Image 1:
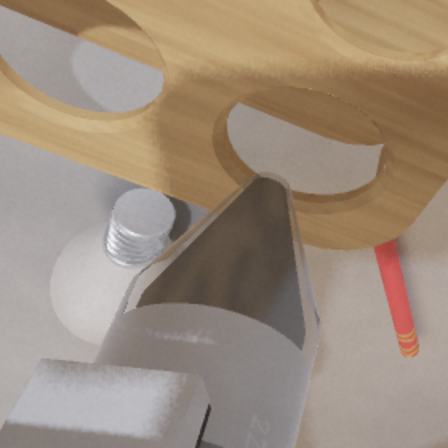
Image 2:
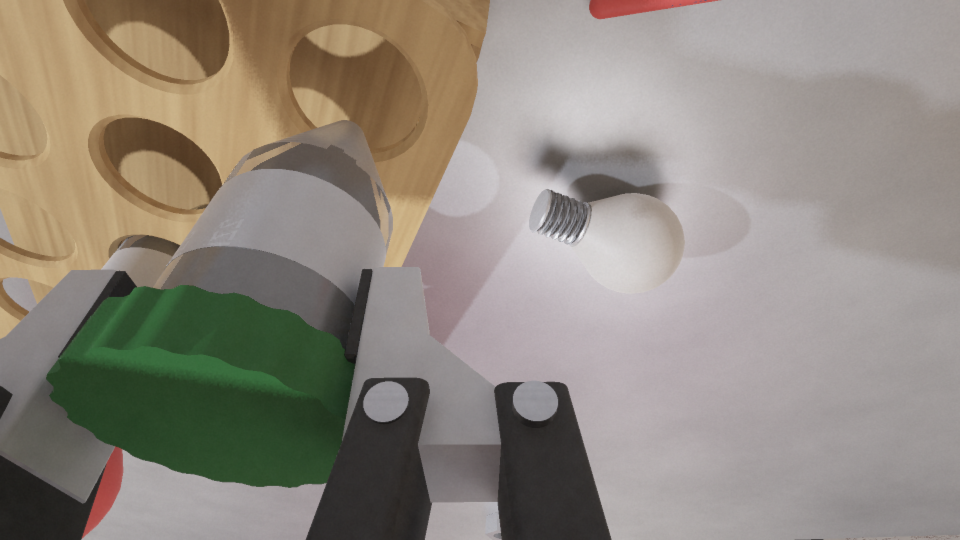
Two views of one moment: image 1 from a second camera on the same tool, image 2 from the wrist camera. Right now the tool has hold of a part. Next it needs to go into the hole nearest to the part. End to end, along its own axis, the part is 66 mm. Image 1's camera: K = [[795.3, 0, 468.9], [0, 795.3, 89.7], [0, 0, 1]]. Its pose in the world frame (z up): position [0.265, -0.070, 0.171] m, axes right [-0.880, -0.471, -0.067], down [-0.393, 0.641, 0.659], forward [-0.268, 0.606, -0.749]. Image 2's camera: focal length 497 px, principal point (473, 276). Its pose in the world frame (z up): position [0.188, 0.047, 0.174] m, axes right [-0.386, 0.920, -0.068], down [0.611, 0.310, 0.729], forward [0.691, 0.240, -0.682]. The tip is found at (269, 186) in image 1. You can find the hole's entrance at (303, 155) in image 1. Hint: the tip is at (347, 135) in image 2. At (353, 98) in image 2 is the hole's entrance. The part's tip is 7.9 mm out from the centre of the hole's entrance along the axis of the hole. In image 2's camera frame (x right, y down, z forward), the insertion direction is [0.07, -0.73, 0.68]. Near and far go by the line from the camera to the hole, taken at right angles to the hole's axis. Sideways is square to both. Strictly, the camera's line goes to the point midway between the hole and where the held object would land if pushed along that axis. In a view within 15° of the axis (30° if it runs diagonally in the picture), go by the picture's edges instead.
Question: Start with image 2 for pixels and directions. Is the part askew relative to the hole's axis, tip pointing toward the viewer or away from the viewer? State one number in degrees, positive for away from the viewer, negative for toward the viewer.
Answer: 0
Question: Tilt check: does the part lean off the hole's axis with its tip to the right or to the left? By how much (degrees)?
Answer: 0°
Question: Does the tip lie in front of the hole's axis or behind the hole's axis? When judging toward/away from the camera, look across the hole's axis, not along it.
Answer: Behind
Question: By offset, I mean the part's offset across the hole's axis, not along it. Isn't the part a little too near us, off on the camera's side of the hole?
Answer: No
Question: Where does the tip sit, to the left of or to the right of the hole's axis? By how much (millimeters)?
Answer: Right, 2.1 mm
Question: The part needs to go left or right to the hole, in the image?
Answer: Left
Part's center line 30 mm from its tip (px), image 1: (215, 344)
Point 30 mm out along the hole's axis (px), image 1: (258, 299)
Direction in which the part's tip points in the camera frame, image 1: [0.07, -0.66, 0.75]
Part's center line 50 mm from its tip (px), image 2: (263, 323)
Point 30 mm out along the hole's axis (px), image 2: (313, 182)
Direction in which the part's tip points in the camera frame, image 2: [0.07, -0.73, 0.68]
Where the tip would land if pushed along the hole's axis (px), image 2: (356, 116)
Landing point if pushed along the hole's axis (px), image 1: (280, 152)
